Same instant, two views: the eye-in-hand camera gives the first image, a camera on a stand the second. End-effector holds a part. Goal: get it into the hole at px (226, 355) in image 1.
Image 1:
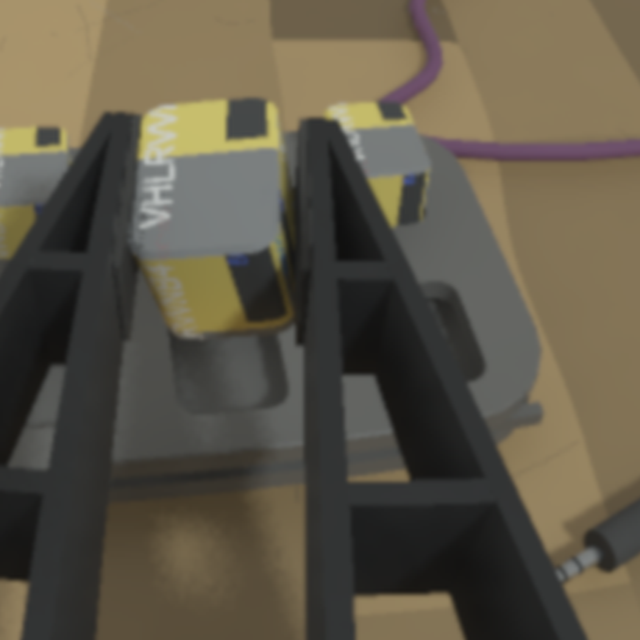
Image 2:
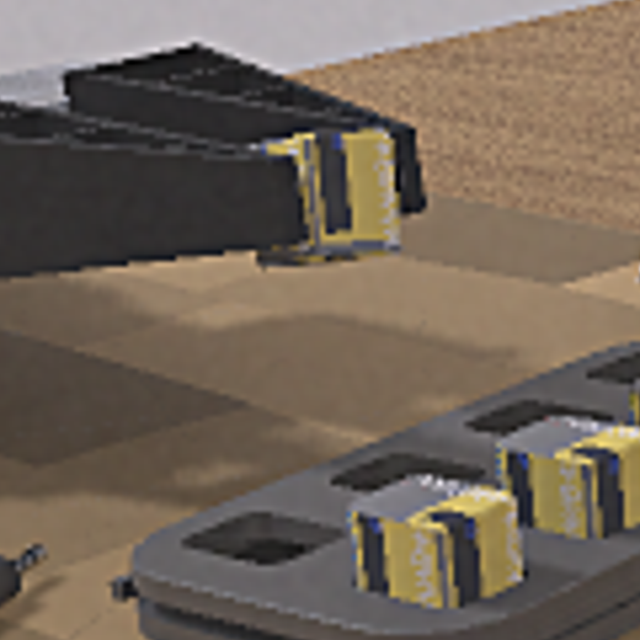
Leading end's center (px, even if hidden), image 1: x=234, y=264
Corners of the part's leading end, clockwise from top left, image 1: x=178, y=204, x=292, y=194, x=295, y=330, x=171, y=338
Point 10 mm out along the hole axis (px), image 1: x=226, y=321
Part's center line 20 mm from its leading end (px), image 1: x=209, y=187
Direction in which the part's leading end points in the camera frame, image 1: [0.14, 0.66, 0.74]
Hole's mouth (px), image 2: x=408, y=476
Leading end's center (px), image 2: x=329, y=261
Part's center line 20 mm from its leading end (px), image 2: x=319, y=157
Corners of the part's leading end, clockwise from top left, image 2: x=255, y=268, x=325, y=259, x=404, y=254, x=333, y=263
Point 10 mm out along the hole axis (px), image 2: x=402, y=427
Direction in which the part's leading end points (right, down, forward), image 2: [0.09, 0.99, 0.06]
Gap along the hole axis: 41.2 mm
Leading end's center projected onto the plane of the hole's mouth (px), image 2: x=352, y=463
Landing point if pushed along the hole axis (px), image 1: x=233, y=422

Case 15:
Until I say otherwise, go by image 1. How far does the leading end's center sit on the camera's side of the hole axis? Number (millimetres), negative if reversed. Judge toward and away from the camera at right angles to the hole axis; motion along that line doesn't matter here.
15.8

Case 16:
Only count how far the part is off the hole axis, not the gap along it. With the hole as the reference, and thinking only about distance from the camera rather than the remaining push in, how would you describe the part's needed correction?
Further from the camera

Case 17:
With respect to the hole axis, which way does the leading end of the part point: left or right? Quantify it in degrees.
Right, 10°

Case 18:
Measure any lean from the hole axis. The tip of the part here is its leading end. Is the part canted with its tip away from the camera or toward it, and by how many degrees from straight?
Tip away from the camera, 13°

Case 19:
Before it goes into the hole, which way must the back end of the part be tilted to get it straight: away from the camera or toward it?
The back end must be tilted 13° away from the camera.

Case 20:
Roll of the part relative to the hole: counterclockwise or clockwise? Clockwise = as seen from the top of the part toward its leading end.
Clockwise
